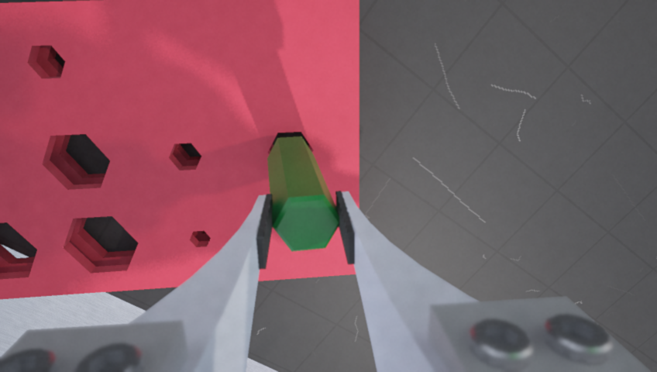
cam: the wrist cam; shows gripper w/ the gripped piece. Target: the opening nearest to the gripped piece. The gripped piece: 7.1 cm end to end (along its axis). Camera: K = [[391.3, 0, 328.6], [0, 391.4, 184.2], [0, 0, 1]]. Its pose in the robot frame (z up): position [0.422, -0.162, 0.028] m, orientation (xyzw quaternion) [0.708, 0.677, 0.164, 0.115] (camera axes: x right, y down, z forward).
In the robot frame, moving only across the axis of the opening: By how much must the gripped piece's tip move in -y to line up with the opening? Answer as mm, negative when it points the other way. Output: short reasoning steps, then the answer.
Move right ≈ 0.0 mm, along [0.11, 0.99, 0.00]
Move away from the camera ≈ 0.0 mm, along [0.99, -0.11, 0.00]
y: 0.0 × 0.99 + 0.0 × -0.11 = 0.0 mm
So: 0.0
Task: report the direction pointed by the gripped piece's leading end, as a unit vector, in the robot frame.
[0.01, -0.09, -1.00]
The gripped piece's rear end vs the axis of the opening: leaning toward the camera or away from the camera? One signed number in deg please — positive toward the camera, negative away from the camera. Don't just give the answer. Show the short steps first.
Leading end at (290, 155)
50 mm back along its center line: (301, 198)
If it were straight, that would be at (288, 200)
The difference has a component of 2.0 px toward the camera
At about 2.53 px/mm, that's 2.0 / 2.53 = 0.8 mm
Its rear end leans asin(0.8 / 50) = 1° that way, so its leading end points away from the camera
So: 1
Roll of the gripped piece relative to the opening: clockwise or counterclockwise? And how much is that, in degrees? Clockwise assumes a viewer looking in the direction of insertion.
Clockwise, 1°
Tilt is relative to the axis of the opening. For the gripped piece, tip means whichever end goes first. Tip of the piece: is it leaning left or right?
Left.
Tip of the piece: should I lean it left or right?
Right.
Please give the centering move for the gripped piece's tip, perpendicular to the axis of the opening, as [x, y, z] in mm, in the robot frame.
[0.0, 0.0, 0.0]
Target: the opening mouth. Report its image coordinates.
(290, 151)
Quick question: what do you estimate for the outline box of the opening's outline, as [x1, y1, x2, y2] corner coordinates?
[269, 131, 312, 170]
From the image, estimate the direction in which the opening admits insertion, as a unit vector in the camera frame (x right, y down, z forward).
[-0.08, -0.39, 0.92]
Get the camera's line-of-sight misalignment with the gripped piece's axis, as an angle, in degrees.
18°
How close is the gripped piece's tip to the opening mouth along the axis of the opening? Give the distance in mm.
7.1 mm
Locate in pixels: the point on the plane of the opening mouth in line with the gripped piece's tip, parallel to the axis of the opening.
(290, 151)
